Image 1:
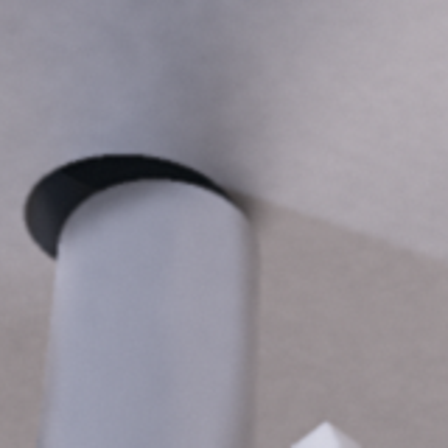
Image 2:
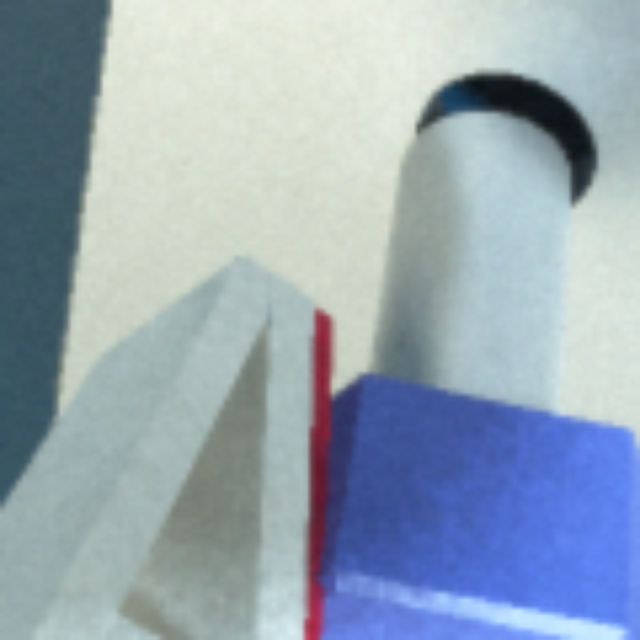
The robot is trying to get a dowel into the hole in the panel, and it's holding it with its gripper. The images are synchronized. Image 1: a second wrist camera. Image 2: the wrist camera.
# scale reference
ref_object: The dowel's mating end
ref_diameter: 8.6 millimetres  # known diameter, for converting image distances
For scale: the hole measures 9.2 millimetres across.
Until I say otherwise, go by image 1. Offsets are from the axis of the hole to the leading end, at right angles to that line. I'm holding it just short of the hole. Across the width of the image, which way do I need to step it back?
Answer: To the left.

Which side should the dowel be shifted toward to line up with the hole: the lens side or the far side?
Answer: the lens side

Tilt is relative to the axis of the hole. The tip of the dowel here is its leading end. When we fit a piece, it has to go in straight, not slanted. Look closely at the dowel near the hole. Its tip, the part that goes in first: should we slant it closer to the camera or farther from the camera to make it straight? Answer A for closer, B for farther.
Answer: A

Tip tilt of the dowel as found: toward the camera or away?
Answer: As found, the tip is tilted 9.4° away from the camera.
